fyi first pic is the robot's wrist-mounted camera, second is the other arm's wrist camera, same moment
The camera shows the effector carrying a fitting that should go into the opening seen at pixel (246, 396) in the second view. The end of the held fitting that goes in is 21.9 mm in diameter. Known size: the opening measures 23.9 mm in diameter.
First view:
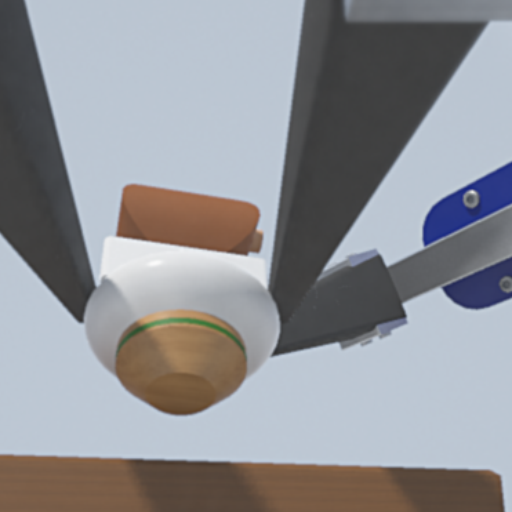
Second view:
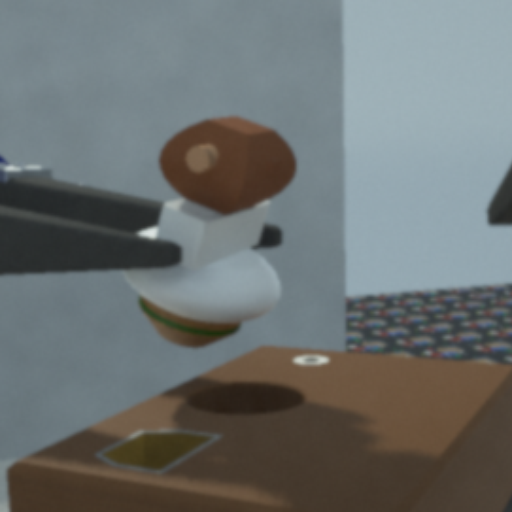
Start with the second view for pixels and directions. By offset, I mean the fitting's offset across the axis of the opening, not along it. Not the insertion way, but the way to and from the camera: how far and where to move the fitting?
10.1 mm closer to the camera
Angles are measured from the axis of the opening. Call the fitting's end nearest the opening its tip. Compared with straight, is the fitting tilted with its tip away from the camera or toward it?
It's tilted with its tip away from the camera.
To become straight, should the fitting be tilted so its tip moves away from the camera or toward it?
It should be tilted so its tip moves toward the camera.
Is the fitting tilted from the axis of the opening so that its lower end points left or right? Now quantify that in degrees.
17° left
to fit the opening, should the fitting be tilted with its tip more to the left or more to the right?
right
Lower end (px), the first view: [180, 394]
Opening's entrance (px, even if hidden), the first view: [184, 481]
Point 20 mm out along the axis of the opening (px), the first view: [185, 373]
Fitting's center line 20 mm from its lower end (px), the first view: [182, 305]
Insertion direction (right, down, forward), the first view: [0.00, 0.96, -0.29]
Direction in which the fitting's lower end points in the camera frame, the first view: [0.01, 0.79, -0.62]
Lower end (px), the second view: [183, 334]
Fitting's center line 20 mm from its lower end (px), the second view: [207, 247]
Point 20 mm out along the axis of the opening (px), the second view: [243, 298]
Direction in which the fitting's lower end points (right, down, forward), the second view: [-0.26, 0.89, 0.37]
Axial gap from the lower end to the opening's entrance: 11.1 mm
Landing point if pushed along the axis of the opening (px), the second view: [185, 386]
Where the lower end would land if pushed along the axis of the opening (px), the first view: [180, 462]
